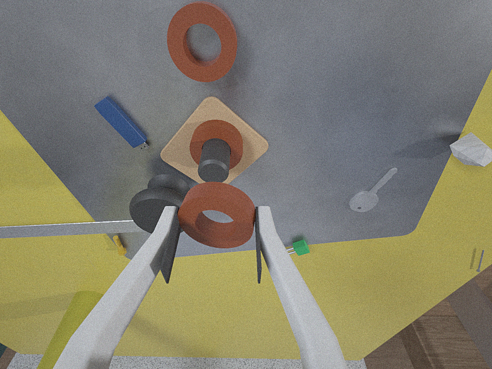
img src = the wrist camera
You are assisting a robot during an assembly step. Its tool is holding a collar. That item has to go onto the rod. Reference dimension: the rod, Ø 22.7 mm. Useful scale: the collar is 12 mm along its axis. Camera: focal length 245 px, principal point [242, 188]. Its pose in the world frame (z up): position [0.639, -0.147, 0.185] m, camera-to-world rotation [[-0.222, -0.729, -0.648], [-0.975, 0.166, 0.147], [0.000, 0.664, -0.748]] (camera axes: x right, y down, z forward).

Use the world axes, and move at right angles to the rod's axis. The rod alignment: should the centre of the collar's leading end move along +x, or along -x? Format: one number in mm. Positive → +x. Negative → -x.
-1.2
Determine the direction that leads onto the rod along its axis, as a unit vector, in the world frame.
[0.00, 0.00, -1.00]
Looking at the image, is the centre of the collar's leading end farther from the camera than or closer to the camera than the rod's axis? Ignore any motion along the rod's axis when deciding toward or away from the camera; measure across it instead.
Closer
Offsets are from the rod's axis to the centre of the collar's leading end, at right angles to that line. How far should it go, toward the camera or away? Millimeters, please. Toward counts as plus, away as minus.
-4.2 mm
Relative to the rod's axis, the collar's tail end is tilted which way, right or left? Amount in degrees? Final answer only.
Left, 8°
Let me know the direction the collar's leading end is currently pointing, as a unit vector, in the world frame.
[-0.04, -0.14, -0.99]
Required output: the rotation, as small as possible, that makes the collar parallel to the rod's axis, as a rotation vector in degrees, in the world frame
[8, -2, 0]
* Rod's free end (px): [213, 173]
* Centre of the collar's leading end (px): [219, 209]
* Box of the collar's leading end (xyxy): [184, 181, 255, 232]
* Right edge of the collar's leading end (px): [255, 217]
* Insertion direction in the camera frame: [0.00, -0.66, 0.75]
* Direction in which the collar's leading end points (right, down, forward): [0.15, -0.65, 0.74]
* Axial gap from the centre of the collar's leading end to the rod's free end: 38.1 mm
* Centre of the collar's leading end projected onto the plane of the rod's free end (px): [223, 170]
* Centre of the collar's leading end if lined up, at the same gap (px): [207, 212]
